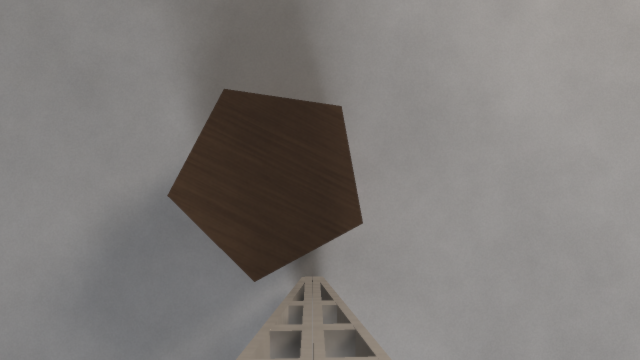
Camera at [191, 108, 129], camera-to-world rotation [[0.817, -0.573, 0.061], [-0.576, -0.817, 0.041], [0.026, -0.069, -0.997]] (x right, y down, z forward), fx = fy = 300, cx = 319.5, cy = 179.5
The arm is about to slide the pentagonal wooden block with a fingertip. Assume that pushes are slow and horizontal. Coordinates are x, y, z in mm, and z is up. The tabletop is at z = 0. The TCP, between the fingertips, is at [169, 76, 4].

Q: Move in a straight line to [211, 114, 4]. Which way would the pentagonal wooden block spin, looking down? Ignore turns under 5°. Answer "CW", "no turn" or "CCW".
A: CCW
